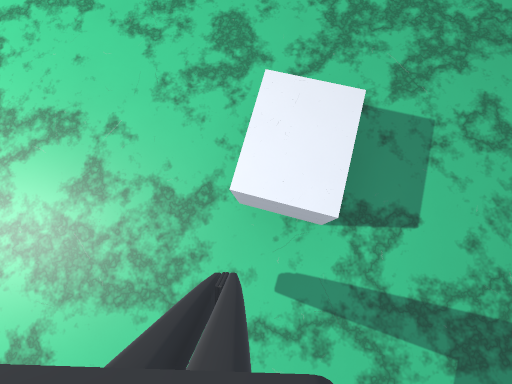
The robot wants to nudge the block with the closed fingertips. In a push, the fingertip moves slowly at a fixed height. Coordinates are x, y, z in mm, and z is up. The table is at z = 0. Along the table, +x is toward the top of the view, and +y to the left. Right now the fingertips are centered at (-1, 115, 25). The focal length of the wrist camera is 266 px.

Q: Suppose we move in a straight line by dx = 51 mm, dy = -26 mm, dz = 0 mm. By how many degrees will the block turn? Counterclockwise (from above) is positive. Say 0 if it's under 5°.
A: 0

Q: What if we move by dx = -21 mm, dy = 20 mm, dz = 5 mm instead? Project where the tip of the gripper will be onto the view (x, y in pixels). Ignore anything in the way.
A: (182, 328)

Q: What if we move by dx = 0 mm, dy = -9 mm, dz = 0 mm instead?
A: (242, 282)

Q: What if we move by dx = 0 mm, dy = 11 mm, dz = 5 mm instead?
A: (202, 283)
